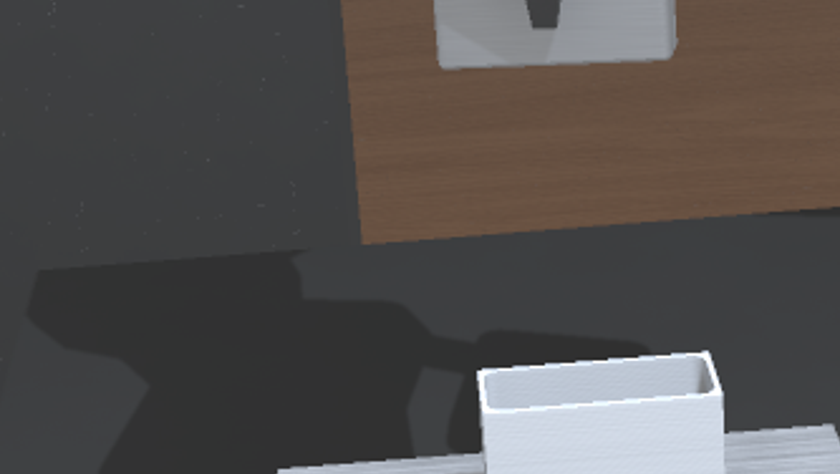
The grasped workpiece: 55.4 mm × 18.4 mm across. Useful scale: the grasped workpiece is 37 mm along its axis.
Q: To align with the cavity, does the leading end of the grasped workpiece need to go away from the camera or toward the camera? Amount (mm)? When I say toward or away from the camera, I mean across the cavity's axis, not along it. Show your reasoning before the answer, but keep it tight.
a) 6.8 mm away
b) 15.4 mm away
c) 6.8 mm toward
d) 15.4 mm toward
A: Leading end at [558, 57], cavity at [597, 382]
Gap along the axis ≈ 91.4 mm
Pushed straight in, it lands at [575, 396]
Its miss has a component of 12.9 px toward the camera
Scale that way ≈ 1.89 px/mm
Offset = 12.9 / 1.89 = 6.8 mm
Answer: a
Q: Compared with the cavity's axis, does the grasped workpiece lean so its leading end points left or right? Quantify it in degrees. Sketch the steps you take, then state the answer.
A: Leading end at [558, 57]
10 mm back along its center line: [555, 16]
If it were straight, that would be at [556, 17]
The difference has a component of 0.8 px left
At about 4.24 px/mm, that's 0.8 / 4.24 = 0.2 mm
Its back end leans asin(0.2 / 10) = 1° that way, so its leading end points right
Answer: 1° right
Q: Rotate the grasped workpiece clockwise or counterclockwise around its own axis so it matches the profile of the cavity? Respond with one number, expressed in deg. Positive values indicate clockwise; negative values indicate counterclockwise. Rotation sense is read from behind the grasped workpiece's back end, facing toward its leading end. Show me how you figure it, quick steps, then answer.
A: Across its leading end, its midline runs from [447, 61] to [671, 52]
Matched to the cavity, that would run from [445, 66] to [670, 47]
So it's rolled about 12° clockwise
Answer: -12
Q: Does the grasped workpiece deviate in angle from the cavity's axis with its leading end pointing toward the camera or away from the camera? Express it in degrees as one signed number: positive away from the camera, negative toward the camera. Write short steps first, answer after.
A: If it were straight, the grasped workpiece would be seen about 70° from end-on
It's seen about 78° from end-on
Its back end leans 78 - 70 = 8° away from the camera, so its leading end points toward the camera
Answer: -8
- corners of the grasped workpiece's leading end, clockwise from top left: [453, 54], [674, 45], [668, 60], [441, 69]
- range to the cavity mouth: 57.8 cm
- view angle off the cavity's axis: 62°
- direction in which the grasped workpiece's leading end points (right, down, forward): [0.08, 0.97, 0.24]
